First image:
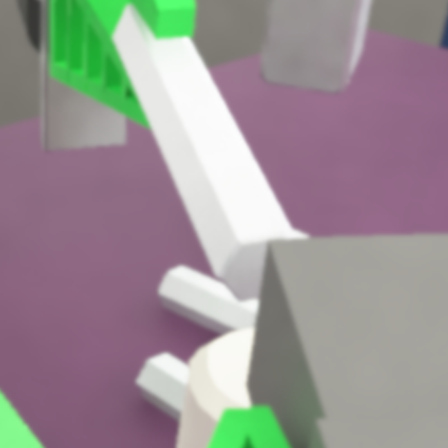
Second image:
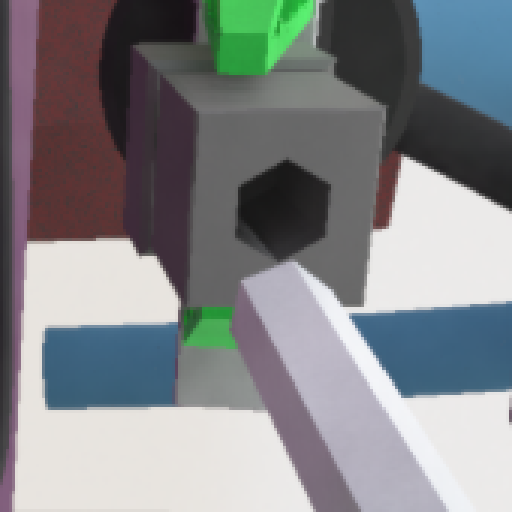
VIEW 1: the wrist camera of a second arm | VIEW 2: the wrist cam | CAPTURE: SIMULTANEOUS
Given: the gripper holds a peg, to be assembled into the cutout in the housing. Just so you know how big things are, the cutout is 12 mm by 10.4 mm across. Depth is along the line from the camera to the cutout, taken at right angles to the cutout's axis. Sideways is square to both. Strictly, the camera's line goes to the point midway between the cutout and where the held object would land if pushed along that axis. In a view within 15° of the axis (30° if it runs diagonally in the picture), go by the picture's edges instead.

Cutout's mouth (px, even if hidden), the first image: [352, 311]
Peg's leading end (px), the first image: [262, 269]
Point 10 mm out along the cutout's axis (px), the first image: [333, 262]
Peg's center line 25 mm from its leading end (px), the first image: [212, 166]
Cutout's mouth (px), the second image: [282, 211]
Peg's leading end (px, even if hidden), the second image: [279, 308]
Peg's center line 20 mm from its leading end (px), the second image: [321, 384]
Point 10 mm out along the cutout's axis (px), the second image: [301, 230]
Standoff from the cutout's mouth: 12 mm
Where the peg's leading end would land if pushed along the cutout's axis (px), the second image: [258, 281]
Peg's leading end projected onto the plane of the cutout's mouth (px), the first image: [280, 327]
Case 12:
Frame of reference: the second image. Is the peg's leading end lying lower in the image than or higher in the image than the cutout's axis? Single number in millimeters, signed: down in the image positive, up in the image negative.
+8
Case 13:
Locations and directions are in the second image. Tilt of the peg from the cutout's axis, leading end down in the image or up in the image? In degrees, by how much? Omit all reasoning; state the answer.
6 degrees up
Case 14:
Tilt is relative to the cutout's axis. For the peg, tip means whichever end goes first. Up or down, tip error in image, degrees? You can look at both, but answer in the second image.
Up 6°
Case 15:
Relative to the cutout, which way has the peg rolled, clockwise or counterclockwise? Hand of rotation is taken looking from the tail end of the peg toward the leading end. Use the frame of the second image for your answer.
Clockwise
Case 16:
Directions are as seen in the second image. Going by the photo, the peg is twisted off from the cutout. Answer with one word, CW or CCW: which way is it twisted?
CW
